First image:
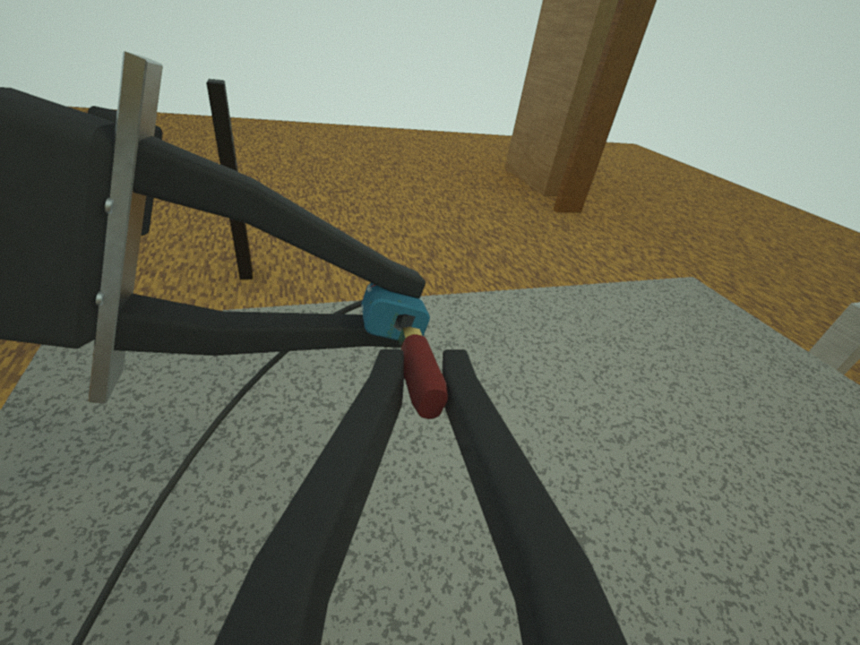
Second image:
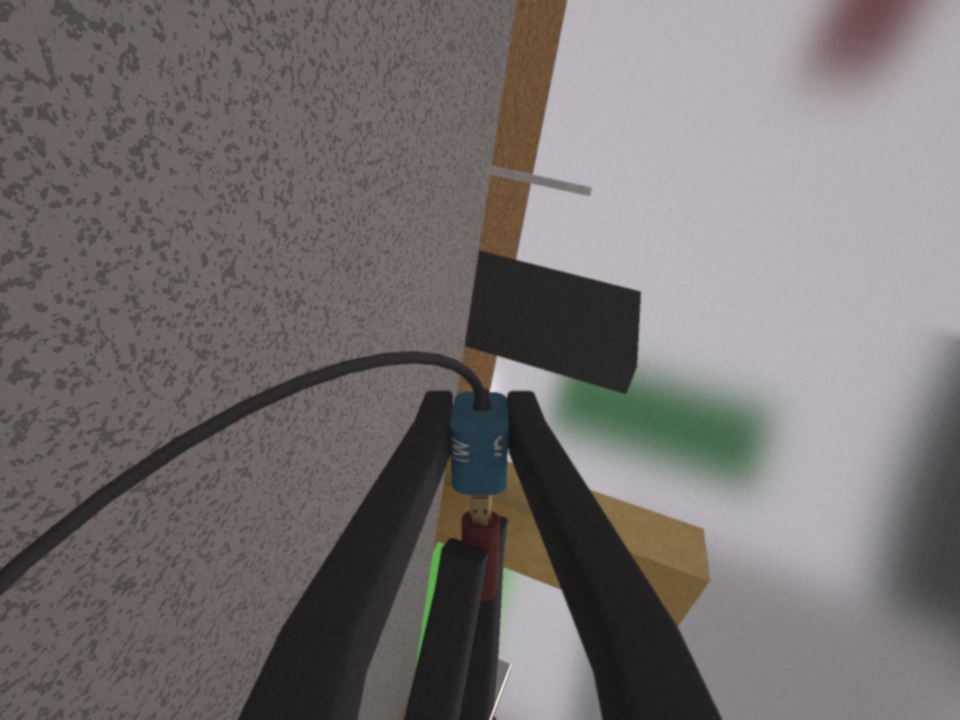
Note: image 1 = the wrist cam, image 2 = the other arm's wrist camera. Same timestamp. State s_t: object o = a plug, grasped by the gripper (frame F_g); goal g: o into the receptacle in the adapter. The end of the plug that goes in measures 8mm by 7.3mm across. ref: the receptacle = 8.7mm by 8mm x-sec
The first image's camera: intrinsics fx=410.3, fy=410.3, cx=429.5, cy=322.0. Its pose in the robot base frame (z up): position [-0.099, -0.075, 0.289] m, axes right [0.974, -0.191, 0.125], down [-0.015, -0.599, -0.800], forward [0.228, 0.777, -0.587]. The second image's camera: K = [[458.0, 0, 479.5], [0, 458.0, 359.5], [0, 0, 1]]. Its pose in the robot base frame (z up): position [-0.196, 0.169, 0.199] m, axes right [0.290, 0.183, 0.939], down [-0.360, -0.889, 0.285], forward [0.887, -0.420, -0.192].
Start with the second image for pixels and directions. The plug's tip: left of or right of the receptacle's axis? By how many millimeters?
0.3 mm left
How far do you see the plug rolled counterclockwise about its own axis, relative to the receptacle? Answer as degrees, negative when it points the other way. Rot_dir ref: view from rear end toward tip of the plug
0
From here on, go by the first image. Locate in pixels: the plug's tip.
(408, 335)
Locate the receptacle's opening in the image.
(404, 322)
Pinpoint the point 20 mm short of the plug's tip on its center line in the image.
(416, 359)
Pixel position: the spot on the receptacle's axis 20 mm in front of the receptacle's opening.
(411, 344)
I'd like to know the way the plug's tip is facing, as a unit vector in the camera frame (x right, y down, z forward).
[-0.21, -0.44, 0.87]
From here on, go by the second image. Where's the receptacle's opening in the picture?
(481, 465)
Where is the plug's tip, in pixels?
(480, 491)
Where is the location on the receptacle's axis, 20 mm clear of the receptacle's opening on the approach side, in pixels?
(481, 511)
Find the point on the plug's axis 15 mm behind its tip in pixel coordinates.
(480, 525)
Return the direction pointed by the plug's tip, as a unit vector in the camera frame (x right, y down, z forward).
[0.00, -0.93, -0.38]
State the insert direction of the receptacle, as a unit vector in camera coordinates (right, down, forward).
[0.00, -0.93, -0.38]
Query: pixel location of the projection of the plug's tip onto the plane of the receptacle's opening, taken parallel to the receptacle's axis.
(480, 465)
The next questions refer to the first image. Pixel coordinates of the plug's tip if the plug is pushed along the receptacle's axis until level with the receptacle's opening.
(404, 323)
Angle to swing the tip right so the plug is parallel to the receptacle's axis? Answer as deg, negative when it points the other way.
0
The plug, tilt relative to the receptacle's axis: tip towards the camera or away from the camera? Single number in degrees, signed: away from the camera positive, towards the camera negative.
0
